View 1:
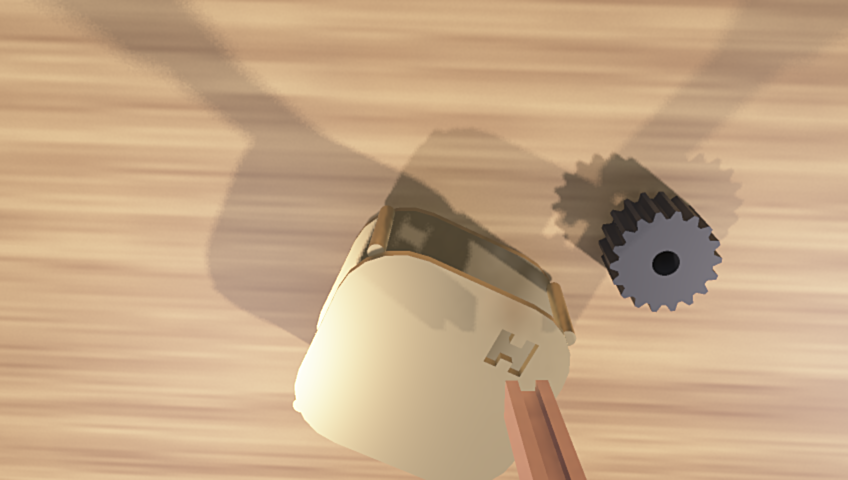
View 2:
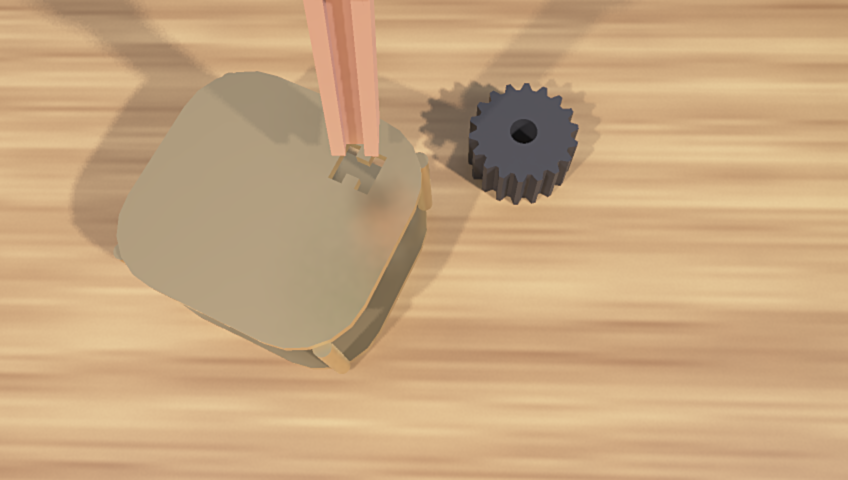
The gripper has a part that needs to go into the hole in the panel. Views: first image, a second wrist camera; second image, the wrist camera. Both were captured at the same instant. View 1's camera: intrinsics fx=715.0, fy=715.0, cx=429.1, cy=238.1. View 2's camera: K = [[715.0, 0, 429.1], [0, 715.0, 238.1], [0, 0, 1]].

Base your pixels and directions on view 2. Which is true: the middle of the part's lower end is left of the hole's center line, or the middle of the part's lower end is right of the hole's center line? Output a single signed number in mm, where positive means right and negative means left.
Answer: 2.1
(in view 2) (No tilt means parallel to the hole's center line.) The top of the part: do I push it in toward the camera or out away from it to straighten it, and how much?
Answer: In toward the camera, 2 degrees
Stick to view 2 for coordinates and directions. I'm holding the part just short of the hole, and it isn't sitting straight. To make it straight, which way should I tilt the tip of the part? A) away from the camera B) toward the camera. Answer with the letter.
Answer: A
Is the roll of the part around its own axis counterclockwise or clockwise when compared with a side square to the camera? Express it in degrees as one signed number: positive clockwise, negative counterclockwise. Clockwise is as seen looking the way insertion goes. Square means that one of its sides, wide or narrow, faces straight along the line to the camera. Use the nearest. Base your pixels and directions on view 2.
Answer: 8
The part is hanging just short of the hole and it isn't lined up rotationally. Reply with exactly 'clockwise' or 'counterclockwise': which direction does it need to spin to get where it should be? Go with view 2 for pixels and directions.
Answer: clockwise
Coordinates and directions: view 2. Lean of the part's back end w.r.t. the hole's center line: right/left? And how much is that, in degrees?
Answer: 5° right
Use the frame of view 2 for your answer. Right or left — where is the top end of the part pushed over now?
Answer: It is pushed over to the right.
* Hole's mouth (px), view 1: (511, 353)
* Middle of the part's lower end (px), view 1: (525, 398)
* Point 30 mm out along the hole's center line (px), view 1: (519, 415)
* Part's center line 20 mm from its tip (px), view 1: (540, 444)
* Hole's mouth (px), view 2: (357, 167)
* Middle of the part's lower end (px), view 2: (355, 135)
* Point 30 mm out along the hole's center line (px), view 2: (340, 115)
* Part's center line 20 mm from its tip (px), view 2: (350, 89)
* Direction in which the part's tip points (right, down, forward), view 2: [-0.04, 0.36, 0.93]
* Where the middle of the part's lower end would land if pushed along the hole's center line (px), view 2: (366, 170)
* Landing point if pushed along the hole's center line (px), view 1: (519, 356)
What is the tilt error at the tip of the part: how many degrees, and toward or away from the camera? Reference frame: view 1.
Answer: 2° away from the camera
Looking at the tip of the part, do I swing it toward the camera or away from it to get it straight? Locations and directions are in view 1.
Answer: Toward
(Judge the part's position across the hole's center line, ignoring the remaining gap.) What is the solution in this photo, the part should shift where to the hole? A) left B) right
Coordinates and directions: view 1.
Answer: A
